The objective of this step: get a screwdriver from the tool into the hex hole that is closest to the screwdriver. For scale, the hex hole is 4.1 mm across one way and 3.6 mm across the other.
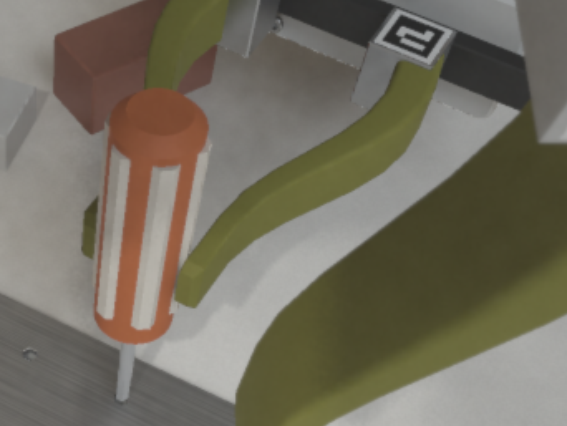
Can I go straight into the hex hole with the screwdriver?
Yes. It's lined up and straight, so guide it straight in.
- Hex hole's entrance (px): (121, 398)
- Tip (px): (121, 396)
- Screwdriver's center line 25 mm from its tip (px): (129, 340)
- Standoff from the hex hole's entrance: 1.3 mm
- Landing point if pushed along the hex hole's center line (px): (121, 398)
